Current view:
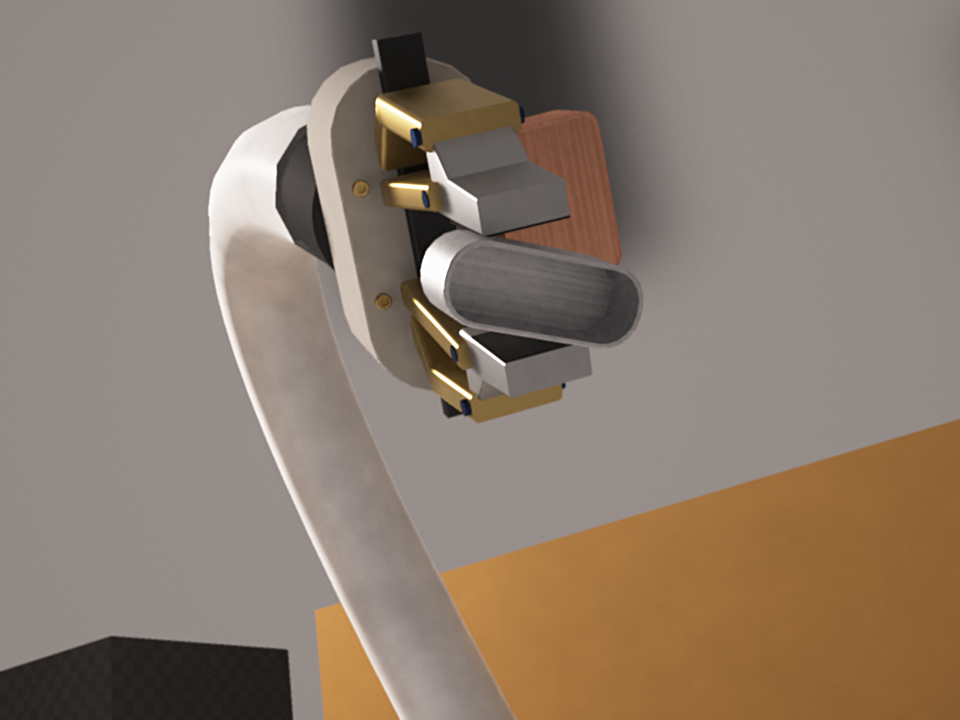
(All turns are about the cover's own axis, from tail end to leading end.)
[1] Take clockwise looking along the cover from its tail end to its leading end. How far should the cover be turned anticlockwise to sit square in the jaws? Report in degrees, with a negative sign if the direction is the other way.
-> -24
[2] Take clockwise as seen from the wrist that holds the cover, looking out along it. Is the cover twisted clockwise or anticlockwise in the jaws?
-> anticlockwise
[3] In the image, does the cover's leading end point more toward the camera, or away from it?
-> toward
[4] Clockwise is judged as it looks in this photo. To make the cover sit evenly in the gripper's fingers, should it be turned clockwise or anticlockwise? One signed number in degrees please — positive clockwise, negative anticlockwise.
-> -24
